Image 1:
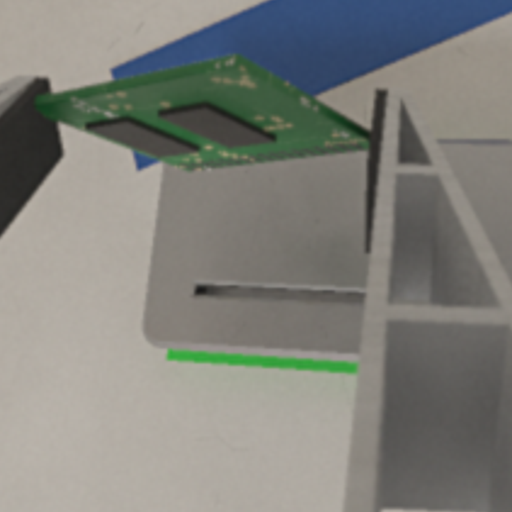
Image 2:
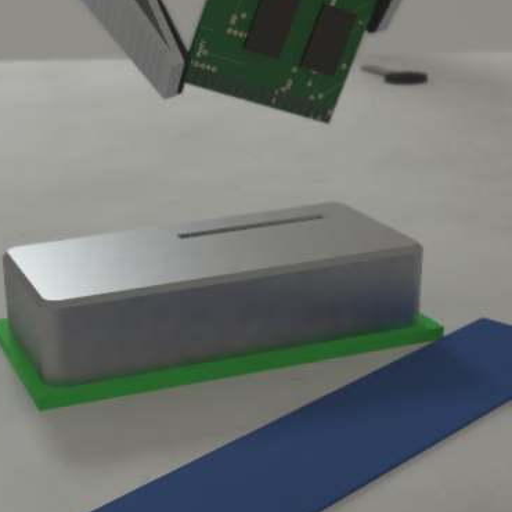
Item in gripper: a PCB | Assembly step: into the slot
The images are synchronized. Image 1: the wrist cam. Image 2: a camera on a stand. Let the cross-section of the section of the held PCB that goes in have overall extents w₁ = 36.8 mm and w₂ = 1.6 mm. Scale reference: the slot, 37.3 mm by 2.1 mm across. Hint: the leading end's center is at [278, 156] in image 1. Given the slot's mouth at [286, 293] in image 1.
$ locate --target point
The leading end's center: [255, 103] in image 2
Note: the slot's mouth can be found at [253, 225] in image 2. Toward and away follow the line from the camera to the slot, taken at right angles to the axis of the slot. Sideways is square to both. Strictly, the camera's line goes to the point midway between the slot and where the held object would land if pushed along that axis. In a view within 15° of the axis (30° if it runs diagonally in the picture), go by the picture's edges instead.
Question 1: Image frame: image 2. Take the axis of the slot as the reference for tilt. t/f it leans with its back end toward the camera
false
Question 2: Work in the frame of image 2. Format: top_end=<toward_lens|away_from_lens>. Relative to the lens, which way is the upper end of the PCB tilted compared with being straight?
top_end=away_from_lens
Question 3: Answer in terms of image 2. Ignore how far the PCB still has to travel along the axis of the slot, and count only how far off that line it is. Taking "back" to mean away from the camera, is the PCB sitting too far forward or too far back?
too far forward
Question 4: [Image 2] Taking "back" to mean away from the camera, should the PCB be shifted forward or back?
back
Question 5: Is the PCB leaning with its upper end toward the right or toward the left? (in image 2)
Its upper end is leaning toward the right.
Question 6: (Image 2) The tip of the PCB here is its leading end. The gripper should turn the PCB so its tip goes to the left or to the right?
So the tip goes to the right.
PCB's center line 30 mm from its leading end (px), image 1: [122, 84]
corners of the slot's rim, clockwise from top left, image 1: [194, 283], [385, 293], [385, 305], [192, 294]
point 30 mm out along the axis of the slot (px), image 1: [225, 279]
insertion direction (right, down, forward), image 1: [0.20, 0.25, 0.95]
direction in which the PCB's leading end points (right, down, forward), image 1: [0.52, 0.30, 0.80]
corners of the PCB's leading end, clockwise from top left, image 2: [178, 80], [325, 122], [328, 124], [181, 82]
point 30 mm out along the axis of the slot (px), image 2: [253, 101]
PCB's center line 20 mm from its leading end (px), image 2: [289, 10]
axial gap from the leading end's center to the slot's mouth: 33 mm
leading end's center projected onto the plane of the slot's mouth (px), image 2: [255, 252]
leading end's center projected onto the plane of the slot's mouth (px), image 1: [335, 198]
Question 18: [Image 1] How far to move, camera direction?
1 mm away from the camera.
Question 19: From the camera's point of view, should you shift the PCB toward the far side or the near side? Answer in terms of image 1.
The far side
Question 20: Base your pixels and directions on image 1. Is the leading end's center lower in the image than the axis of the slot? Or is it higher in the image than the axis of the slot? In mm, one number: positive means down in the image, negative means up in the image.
-20
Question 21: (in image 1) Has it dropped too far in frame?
No
